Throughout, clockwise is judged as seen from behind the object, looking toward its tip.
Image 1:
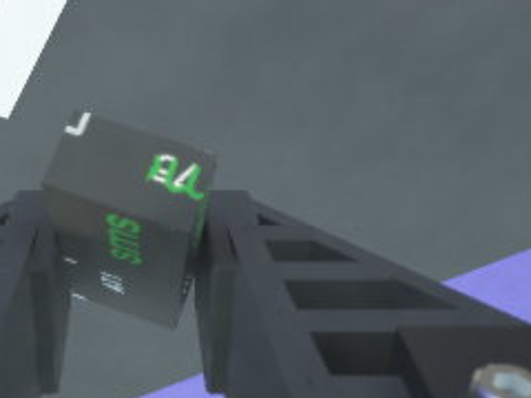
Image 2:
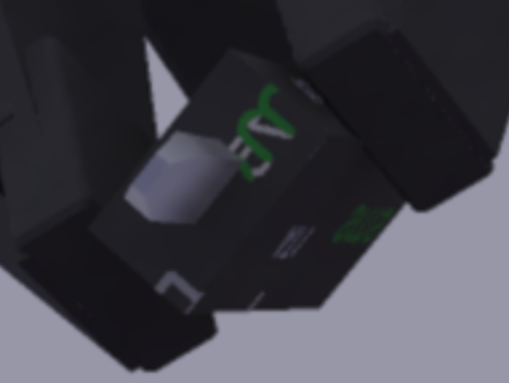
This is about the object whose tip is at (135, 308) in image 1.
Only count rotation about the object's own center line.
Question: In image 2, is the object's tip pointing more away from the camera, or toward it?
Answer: toward
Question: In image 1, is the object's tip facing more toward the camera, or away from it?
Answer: away
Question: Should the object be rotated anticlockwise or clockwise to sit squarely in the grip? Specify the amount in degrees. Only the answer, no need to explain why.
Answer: anticlockwise, 20°
